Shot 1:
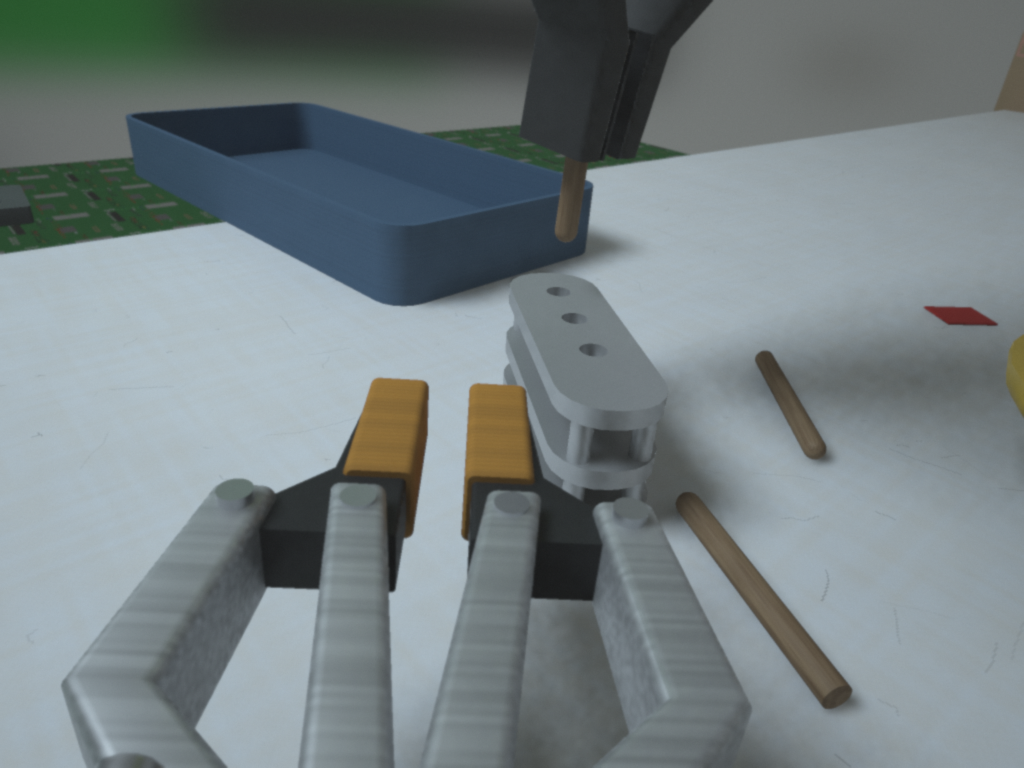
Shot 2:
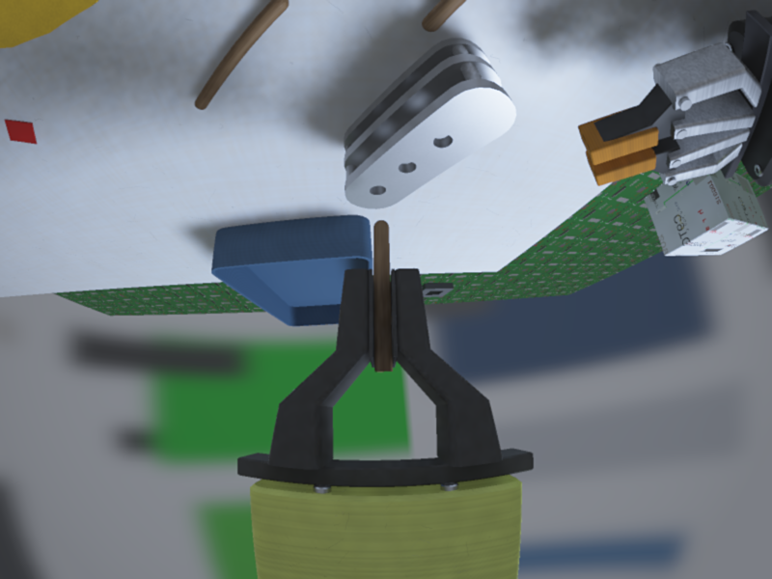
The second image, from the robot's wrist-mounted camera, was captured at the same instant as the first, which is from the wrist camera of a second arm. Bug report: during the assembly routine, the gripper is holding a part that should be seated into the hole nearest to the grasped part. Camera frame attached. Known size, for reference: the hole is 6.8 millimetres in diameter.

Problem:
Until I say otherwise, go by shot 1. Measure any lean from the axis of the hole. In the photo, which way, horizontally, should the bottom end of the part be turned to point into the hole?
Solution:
Right
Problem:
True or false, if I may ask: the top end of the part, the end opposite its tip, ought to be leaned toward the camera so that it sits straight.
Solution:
True
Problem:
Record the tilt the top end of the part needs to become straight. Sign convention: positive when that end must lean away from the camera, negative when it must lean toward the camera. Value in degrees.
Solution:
-3.0°
